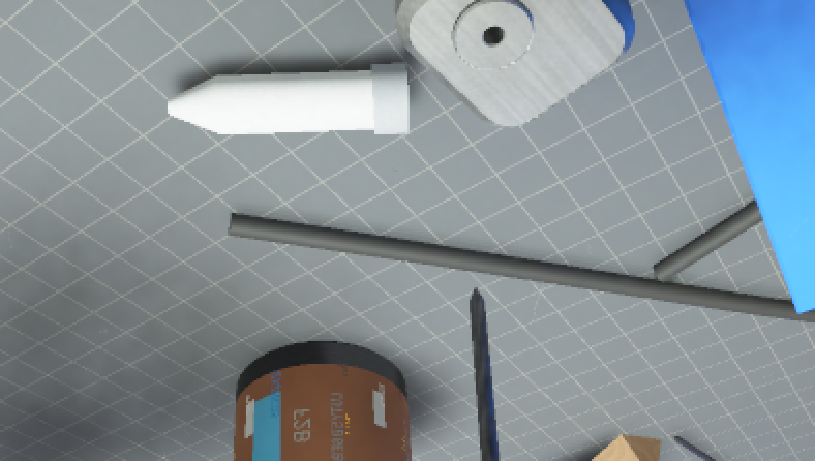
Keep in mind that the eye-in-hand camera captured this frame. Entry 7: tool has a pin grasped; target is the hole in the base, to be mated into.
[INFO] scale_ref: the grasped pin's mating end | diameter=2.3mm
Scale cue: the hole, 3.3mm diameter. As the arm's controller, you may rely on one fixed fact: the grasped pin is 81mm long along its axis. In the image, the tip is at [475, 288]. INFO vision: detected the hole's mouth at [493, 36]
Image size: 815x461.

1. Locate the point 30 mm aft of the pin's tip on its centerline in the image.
[487, 425]
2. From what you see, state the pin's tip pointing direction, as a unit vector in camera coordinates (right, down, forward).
[-0.01, -0.71, 0.70]
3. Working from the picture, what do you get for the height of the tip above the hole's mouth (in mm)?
38 mm
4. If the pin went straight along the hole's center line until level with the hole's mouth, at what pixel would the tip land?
[454, 117]
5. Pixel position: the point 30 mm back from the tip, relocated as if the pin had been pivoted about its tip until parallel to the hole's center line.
[496, 459]
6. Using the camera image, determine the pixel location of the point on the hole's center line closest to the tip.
[522, 214]
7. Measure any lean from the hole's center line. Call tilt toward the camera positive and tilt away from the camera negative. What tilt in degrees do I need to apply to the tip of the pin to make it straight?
+15°
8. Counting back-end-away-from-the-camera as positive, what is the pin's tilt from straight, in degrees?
-15 degrees
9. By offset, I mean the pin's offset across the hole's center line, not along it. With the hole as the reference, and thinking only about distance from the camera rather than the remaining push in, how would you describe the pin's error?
Further from the camera than the target
